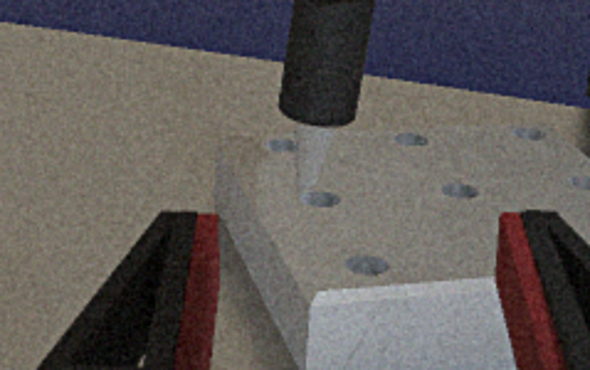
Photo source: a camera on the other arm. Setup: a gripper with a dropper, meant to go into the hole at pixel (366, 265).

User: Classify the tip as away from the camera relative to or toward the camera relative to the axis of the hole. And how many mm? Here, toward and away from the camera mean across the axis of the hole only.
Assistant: toward, 13.4 mm

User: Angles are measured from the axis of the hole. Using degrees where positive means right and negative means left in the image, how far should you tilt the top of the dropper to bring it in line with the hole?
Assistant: -5.3°

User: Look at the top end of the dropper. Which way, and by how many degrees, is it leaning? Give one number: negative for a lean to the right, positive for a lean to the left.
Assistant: -5.3°

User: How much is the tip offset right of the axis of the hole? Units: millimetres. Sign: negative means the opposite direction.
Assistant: -13.2

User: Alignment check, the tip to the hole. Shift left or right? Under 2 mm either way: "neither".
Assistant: right

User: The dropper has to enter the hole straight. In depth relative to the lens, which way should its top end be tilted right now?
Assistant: Toward the lens

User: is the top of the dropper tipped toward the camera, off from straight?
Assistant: no
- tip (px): (301, 203)
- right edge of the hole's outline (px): (388, 266)
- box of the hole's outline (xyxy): [344, 255, 388, 275]
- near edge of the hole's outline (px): (366, 274)
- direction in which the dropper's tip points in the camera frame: [-0.15, 0.95, 0.28]
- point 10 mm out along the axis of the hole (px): (370, 219)
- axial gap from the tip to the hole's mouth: 18.1 mm
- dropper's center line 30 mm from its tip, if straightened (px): (311, 47)
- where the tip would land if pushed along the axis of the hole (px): (296, 290)
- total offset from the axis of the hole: 18.8 mm
